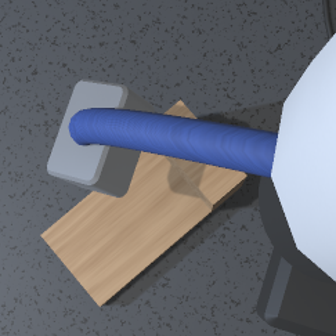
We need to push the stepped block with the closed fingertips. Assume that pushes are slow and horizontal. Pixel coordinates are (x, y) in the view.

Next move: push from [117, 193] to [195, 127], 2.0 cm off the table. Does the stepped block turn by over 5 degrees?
Yes
